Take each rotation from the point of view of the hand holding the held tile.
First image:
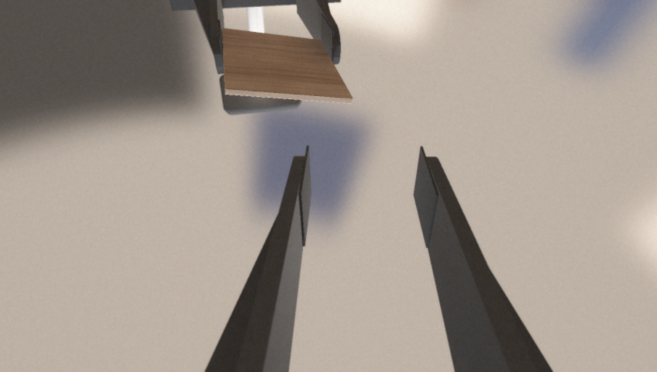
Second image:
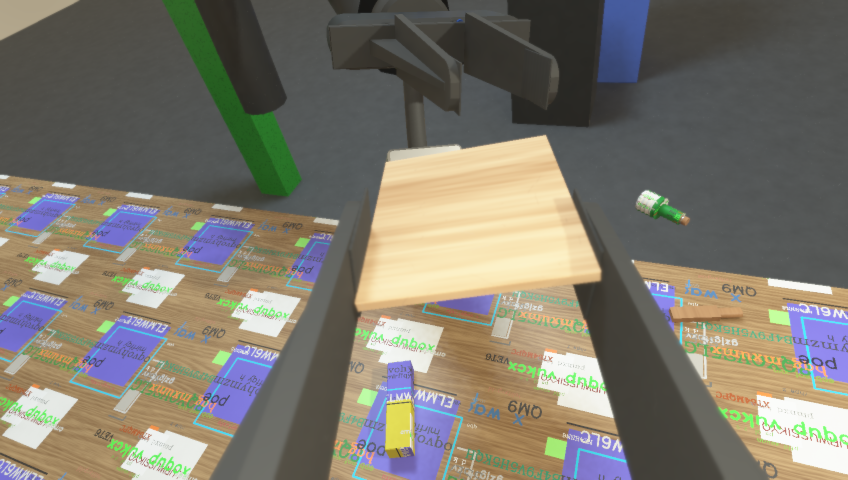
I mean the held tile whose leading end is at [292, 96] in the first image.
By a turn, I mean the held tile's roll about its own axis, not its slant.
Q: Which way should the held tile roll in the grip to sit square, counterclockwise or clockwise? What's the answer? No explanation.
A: Clockwise
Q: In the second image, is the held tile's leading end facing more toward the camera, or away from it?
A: Away
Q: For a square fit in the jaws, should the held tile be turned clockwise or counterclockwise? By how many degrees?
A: 10.6° clockwise
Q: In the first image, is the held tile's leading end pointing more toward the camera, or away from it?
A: Toward
